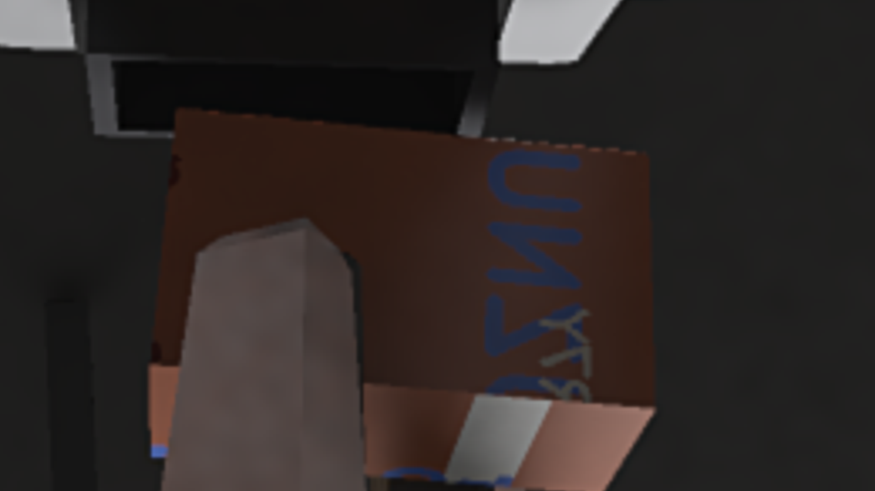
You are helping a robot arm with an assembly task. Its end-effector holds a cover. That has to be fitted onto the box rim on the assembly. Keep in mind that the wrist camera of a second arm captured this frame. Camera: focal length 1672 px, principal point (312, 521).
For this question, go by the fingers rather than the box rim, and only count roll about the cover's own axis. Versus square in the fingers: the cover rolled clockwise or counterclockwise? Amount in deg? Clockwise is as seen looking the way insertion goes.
Clockwise, 31 degrees

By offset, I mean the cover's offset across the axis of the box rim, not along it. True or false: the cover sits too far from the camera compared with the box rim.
True

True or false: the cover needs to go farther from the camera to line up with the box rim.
False

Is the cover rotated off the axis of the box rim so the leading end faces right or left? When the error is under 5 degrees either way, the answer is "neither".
neither

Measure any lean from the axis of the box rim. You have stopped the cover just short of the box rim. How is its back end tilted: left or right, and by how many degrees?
Left, 3°

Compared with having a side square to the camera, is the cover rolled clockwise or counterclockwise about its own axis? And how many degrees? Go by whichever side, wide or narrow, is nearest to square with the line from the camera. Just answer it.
Clockwise, 6 degrees

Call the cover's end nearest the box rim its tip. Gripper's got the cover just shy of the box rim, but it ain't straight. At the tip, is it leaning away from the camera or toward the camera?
Away

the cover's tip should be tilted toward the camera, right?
yes

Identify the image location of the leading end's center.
(400, 186)

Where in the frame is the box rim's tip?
(290, 101)

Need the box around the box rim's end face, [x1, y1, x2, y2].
[85, 53, 500, 145]

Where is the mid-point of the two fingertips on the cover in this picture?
(376, 329)

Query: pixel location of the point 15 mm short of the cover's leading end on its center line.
(392, 381)

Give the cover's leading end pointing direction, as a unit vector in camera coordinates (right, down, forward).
[0.05, -0.92, 0.38]

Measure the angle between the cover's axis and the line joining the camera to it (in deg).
56 degrees

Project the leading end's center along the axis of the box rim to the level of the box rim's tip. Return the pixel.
(398, 109)

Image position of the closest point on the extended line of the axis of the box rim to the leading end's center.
(291, 179)
